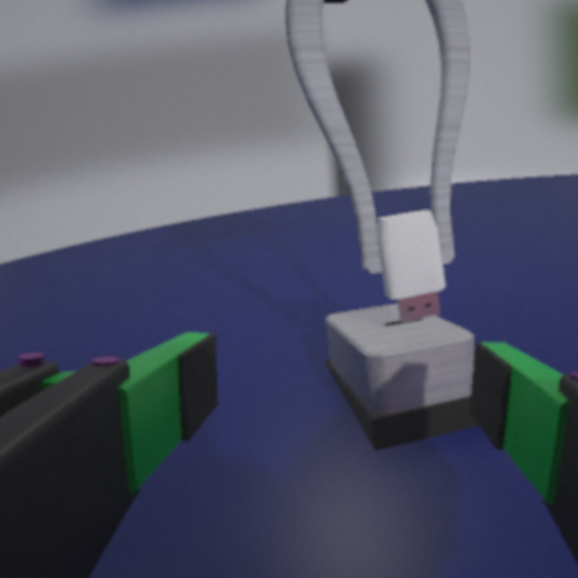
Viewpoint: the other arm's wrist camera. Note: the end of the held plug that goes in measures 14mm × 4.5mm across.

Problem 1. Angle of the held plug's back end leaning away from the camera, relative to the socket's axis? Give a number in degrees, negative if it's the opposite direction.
-2.1
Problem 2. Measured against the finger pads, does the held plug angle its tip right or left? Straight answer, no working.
Right
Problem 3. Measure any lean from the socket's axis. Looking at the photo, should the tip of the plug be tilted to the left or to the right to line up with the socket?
To the left.
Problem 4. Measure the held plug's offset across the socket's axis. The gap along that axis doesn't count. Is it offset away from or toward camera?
Toward
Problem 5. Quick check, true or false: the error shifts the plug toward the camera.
True
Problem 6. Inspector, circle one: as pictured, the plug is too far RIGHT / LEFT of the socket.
Right
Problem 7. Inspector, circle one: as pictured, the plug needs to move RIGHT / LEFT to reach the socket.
Left
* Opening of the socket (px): (402, 322)
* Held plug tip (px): (419, 317)
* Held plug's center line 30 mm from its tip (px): (406, 232)
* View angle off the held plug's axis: 74.6°
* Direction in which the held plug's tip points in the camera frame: [0.16, 0.94, 0.29]
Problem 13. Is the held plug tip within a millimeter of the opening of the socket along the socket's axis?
No
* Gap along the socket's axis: 4.7 mm
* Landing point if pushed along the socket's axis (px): (420, 330)
